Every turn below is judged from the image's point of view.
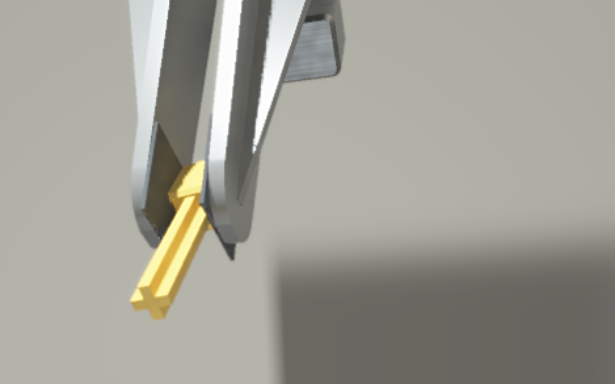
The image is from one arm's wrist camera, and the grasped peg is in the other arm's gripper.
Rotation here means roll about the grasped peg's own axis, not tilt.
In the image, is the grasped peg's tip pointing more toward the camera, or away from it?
Toward

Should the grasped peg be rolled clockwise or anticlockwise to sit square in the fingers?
Clockwise
